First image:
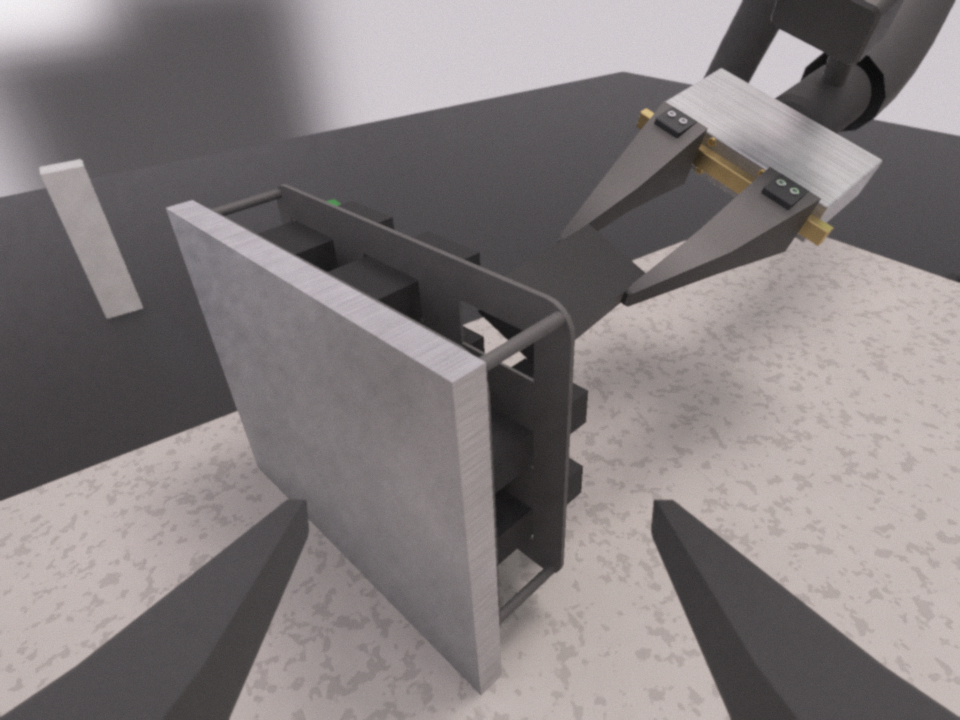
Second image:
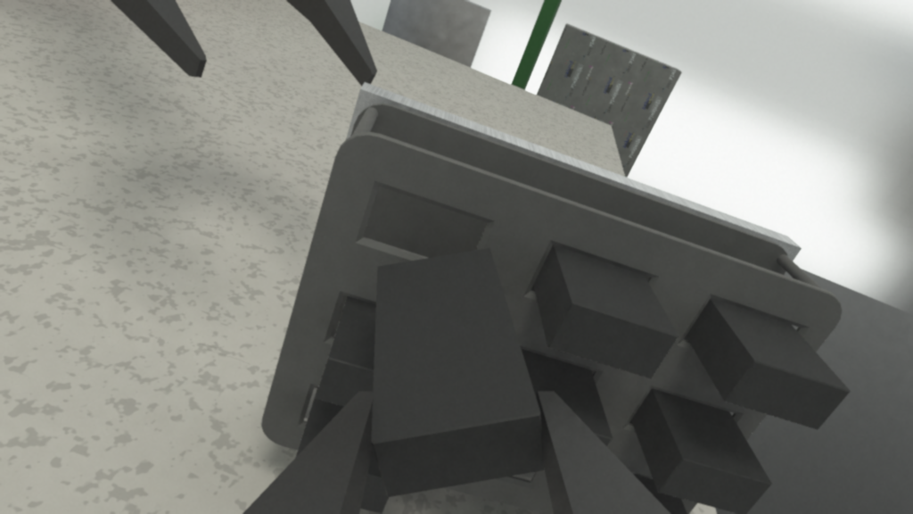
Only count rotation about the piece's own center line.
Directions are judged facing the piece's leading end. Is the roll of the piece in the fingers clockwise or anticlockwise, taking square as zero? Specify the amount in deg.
8 degrees clockwise
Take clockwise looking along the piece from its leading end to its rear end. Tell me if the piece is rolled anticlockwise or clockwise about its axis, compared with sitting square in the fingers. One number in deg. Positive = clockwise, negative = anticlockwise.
8
